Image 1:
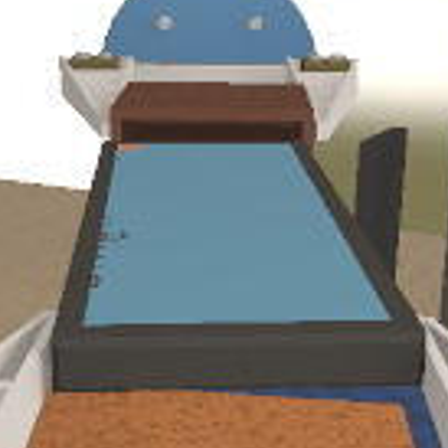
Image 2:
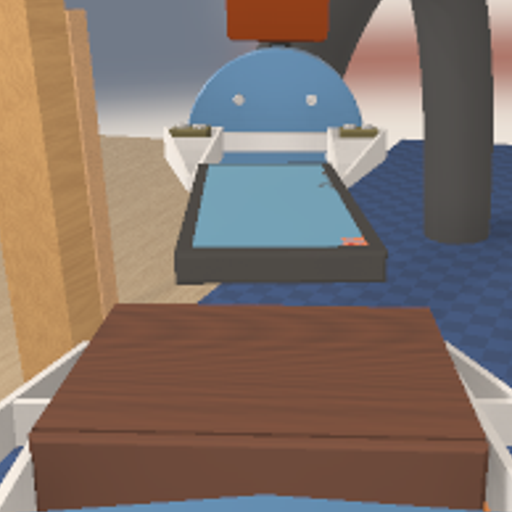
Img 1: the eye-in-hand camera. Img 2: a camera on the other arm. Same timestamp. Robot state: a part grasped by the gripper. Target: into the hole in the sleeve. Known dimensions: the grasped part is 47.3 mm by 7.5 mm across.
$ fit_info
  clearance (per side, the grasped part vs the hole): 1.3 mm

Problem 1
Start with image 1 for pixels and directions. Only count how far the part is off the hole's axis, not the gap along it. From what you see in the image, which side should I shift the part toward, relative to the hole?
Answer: The right
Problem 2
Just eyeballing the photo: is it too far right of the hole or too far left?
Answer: It's too far left.
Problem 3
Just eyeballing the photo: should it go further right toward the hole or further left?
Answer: It should go further right.
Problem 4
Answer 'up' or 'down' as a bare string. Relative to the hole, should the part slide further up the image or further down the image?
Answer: down
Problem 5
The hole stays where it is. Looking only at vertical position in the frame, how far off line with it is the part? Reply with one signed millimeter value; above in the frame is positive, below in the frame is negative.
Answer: +3.8 mm
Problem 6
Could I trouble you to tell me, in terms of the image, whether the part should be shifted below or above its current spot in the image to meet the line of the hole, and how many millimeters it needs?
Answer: Below, 3.8 mm
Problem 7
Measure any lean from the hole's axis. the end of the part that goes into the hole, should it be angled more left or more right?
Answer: right
